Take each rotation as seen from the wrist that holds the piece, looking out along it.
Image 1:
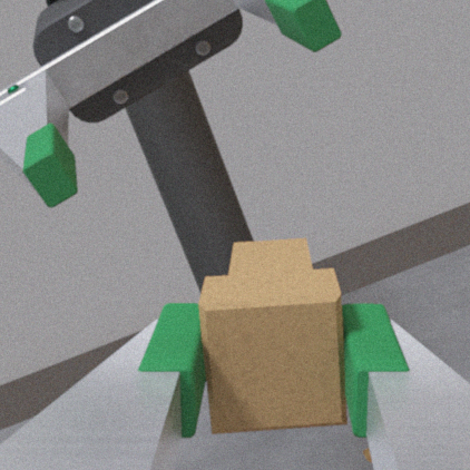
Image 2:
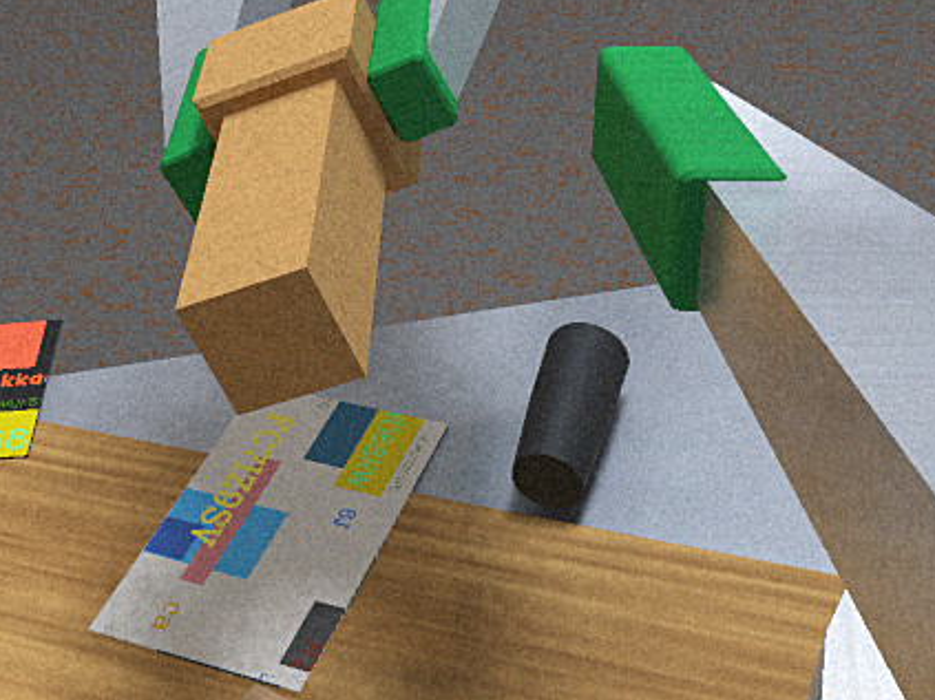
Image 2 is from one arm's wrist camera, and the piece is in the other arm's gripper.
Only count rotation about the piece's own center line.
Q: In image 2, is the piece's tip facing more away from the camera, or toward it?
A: Toward
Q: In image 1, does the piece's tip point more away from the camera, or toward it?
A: Away
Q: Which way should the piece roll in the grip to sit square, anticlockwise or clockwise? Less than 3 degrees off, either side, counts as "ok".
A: Clockwise
